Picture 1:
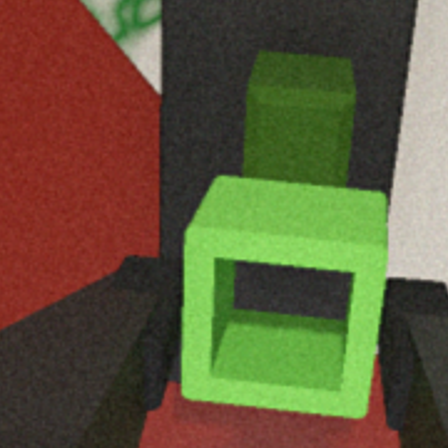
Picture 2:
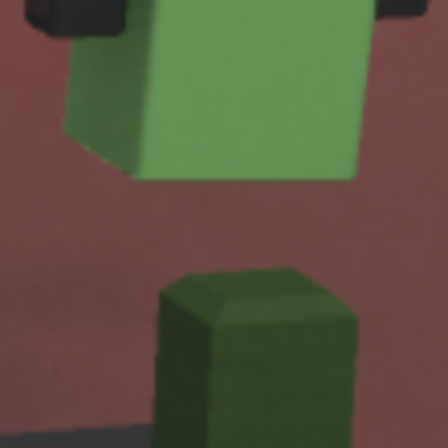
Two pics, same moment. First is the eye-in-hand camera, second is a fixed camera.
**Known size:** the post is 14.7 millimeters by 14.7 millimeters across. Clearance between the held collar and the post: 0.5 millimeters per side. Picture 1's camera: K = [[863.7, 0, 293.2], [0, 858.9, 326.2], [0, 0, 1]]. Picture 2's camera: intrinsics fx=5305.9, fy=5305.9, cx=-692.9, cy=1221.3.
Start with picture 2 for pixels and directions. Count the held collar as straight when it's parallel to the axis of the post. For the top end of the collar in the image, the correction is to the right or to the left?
left
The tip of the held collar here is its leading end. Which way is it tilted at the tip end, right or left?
left
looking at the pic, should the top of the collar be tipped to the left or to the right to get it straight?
left
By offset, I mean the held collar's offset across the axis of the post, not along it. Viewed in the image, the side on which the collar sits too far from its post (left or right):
Left
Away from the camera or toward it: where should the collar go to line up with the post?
Toward it
